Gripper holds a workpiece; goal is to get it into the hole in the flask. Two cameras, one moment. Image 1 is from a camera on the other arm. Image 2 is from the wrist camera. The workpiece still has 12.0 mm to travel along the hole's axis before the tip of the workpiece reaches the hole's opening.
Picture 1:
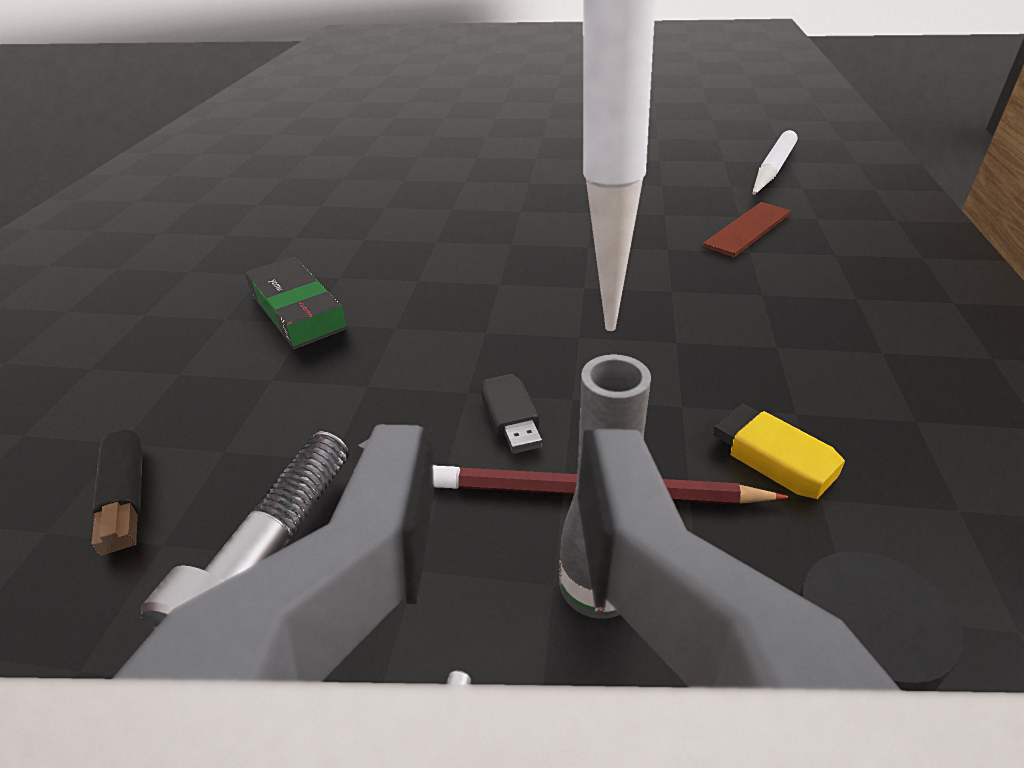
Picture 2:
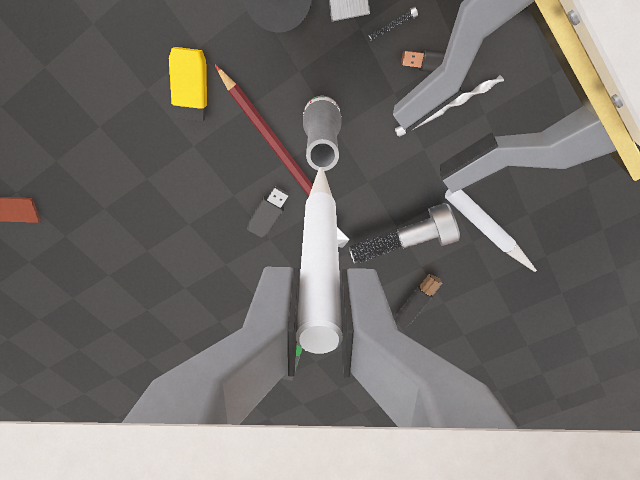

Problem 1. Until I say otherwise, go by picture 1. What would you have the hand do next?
Tilt the workpiece's tail end 2° to the right, pivoting on its tip. Move the workpiece 2.2 mm to the right and 2.2 mm nearer to the camera. Then slide it straight in.
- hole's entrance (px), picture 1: [616, 375]
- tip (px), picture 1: [610, 328]
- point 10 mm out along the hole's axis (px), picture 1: [618, 341]
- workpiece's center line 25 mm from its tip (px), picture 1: [613, 227]
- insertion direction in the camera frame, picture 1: [0.04, 0.77, 0.63]
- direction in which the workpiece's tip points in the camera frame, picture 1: [0.07, 0.79, 0.60]
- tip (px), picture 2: [321, 169]
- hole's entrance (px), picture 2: [322, 155]
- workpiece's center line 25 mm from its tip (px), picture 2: [320, 192]
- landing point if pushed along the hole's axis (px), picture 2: [321, 161]
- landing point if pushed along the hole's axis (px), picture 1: [607, 369]
